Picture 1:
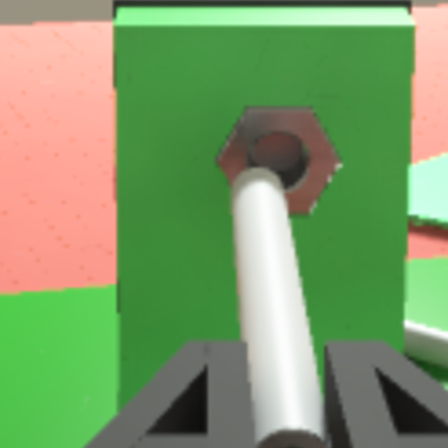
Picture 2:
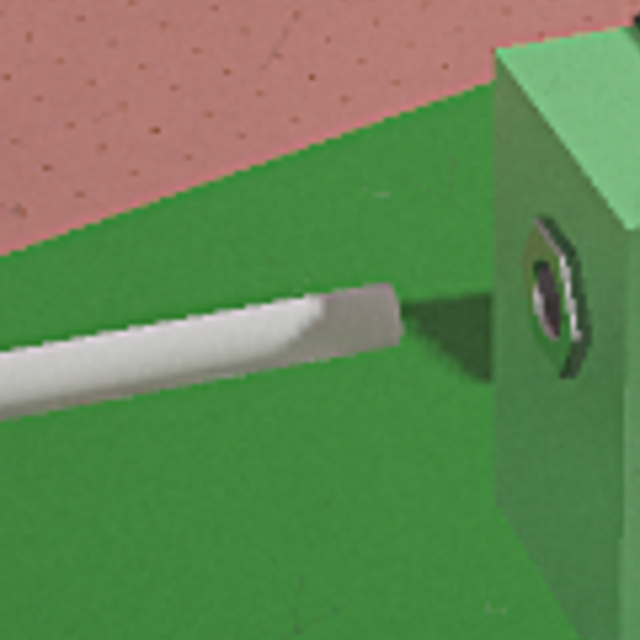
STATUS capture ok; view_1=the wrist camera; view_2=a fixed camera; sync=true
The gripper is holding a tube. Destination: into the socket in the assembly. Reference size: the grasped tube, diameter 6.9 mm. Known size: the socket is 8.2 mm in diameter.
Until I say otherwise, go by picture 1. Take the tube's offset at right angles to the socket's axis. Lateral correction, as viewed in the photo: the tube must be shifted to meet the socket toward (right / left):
Right

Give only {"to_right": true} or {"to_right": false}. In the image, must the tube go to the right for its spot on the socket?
{"to_right": true}

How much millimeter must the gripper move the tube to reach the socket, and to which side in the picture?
3 mm to the right
